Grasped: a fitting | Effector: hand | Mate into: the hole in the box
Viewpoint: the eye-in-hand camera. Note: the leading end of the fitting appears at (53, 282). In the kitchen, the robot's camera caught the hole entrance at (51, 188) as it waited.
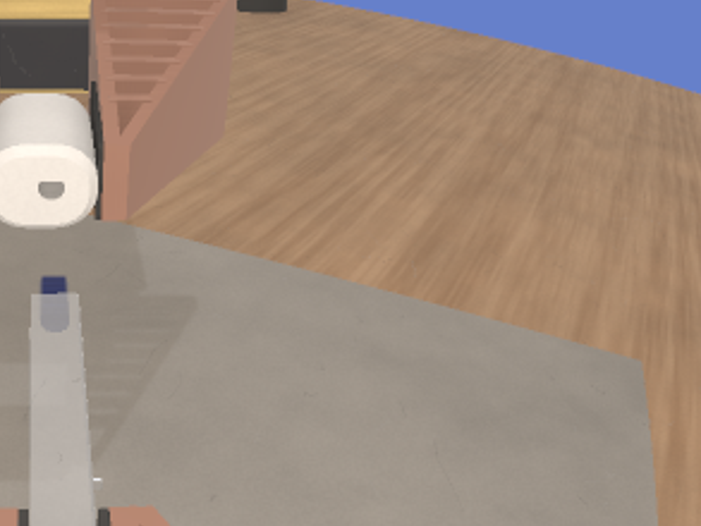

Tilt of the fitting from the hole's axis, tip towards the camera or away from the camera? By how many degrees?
4° away
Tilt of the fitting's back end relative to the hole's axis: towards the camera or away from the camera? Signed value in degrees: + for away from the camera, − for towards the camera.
-4
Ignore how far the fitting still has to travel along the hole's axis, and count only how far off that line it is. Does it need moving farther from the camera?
No.
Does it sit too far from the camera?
Yes.
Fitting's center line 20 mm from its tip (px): (56, 363)
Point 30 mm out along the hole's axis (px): (54, 295)
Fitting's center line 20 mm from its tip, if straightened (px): (56, 370)
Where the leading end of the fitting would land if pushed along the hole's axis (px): (51, 219)
